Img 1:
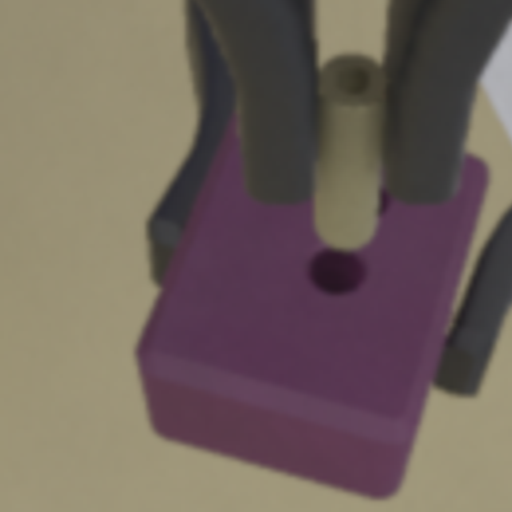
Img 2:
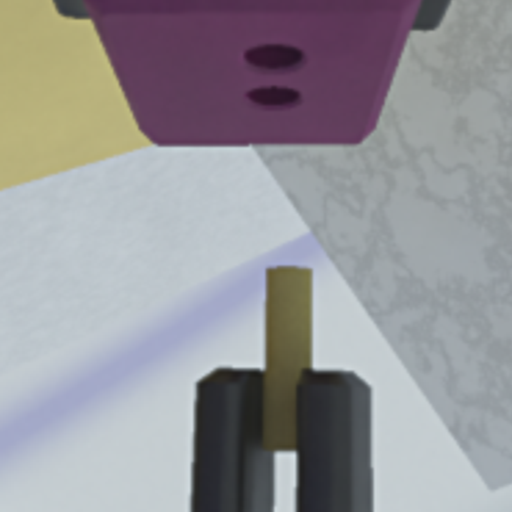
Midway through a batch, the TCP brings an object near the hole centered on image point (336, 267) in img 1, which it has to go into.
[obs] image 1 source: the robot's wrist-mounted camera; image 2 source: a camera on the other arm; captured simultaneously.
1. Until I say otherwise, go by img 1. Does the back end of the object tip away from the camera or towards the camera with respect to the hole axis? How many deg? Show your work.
If it were straight, the object would be seen about 35° from end-on
It's seen about 33° from end-on
Its back end leans 35 - 33 = 2° towards the camera, so its tip points away from the camera
Answer: 2° towards
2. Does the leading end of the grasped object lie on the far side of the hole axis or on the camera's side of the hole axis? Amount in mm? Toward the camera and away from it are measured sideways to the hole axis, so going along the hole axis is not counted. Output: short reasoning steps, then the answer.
Img 1: tip at [345, 223], hole at [336, 267]
Img 2: tip at [289, 269], hole at [273, 99]
Let g be the gap along the axis, d the offset away from img 1's camera, and s the offset to the right in img 1
s ≈ 0.6 mm
In img 1 it looks 5.0 mm out along the axis: 0.54 g + 0.84 d = 5.0
In img 2 it looks 24.0 mm out along the axis: 0.92 g - 0.39 d - 0.07 s = 24.0
Solving: g = 22.5 mm, d = -8.5 mm
Answer: 8.5 mm to the camera's side
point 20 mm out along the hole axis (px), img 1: [345, 175]
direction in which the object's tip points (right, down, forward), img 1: [-0.06, 0.38, 0.92]
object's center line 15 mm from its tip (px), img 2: [287, 378]
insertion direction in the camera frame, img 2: [0.00, -0.95, 0.30]
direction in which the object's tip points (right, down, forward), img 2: [0.02, -0.97, 0.25]
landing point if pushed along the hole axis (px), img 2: [287, 120]
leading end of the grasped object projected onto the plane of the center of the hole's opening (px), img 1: [334, 323]
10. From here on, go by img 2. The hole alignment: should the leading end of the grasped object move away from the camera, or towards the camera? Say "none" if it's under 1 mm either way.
towards
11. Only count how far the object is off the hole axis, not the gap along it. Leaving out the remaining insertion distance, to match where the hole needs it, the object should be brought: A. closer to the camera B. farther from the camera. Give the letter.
A
